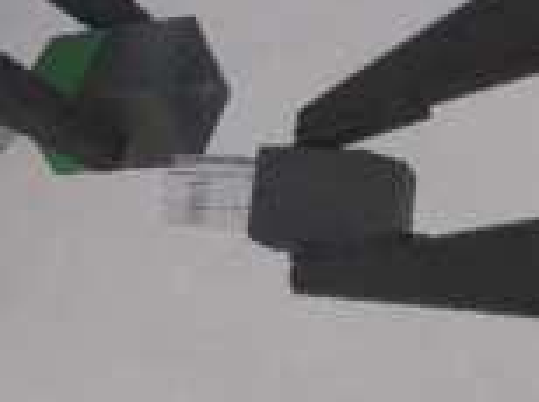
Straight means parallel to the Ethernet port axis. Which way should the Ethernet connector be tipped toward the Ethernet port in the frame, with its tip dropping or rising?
dropping
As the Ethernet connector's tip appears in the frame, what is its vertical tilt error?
Tip tilted up
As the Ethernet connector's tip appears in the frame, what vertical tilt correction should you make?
Tip tilted down
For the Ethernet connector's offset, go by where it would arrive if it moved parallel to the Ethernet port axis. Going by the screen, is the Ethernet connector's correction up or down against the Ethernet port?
The correction is up on the screen.
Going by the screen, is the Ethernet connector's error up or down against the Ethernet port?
The error is down on the screen.
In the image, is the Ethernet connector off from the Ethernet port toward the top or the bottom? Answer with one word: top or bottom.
bottom
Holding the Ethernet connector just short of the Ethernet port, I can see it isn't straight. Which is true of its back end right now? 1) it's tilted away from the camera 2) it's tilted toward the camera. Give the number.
1
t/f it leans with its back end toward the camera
false
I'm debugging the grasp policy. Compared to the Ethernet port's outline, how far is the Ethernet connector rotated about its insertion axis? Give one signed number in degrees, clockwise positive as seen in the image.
-31.0°
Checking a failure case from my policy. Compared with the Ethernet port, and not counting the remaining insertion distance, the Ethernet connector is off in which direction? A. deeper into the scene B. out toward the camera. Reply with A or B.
B
